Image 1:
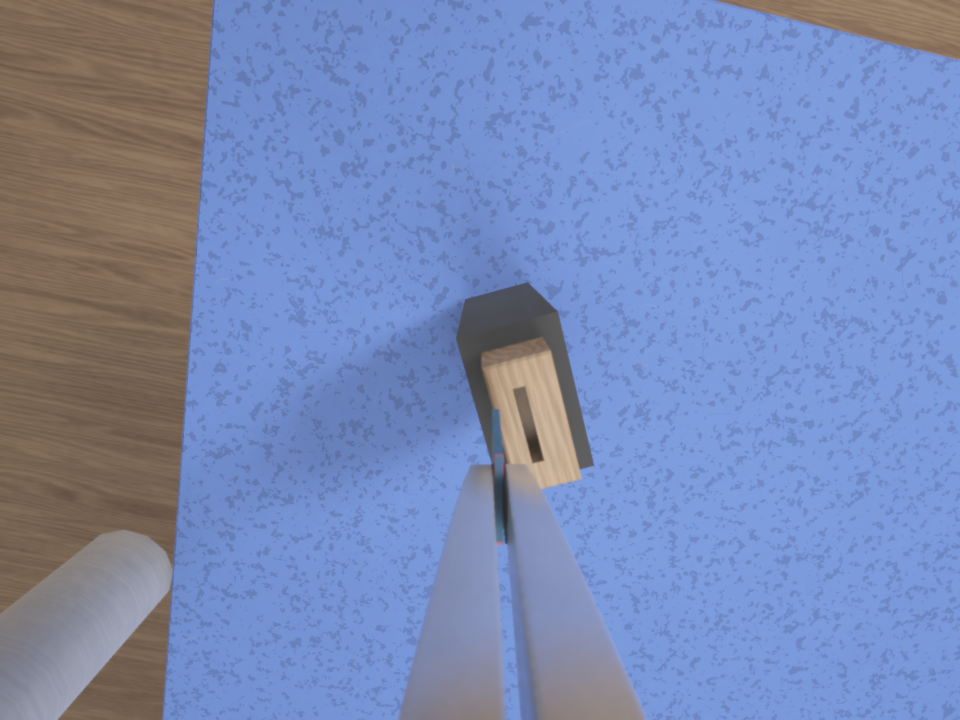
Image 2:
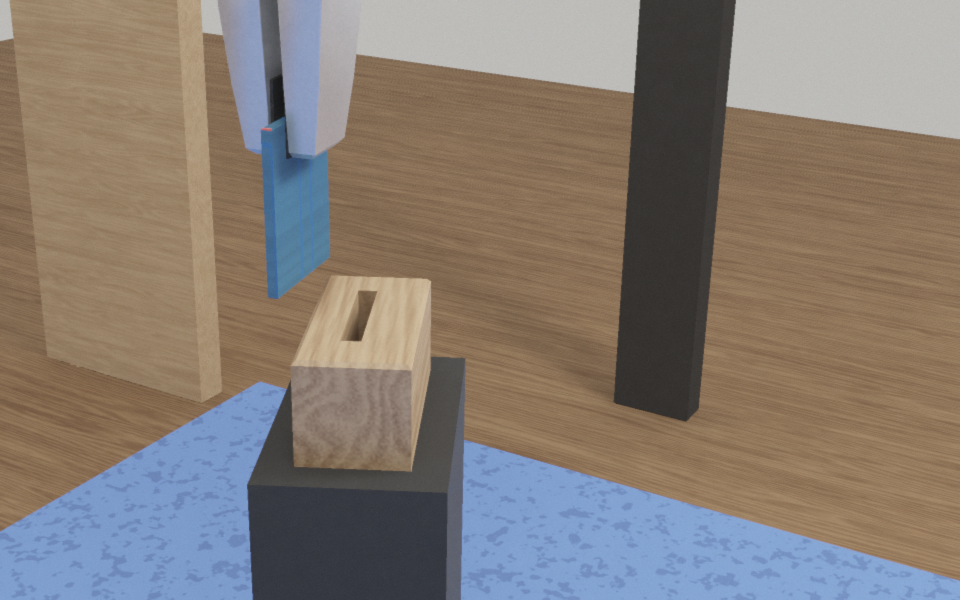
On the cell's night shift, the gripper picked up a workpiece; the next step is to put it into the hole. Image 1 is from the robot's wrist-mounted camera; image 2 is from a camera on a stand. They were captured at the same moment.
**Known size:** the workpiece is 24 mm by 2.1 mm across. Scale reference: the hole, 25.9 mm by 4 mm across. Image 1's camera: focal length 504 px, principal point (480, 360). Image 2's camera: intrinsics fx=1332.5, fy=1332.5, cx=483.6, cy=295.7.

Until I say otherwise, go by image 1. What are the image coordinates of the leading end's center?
(495, 446)

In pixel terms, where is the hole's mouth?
(528, 425)

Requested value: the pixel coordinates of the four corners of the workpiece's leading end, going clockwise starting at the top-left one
(491, 409), (499, 408), (498, 483), (492, 483)

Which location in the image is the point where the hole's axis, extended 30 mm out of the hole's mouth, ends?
(539, 468)

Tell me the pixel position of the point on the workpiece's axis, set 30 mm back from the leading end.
(498, 496)

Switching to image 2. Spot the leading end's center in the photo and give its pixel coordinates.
(300, 277)

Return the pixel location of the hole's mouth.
(359, 314)

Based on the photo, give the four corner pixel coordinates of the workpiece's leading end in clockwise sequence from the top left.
(267, 298), (320, 256), (330, 257), (278, 299)

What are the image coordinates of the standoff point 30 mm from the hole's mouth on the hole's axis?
(357, 165)

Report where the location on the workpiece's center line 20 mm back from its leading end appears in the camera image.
(296, 176)

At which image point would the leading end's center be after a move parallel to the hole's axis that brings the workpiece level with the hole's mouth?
(301, 314)

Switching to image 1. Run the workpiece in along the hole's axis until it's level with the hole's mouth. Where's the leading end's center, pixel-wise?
(494, 436)

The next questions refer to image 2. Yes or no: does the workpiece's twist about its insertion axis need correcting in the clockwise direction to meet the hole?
No

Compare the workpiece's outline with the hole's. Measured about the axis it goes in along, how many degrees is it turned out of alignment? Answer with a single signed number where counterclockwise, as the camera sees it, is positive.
-15 degrees

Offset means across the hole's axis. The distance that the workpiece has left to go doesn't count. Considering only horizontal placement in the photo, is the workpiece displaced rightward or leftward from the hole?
It's displaced leftward.

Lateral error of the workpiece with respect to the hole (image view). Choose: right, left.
Left
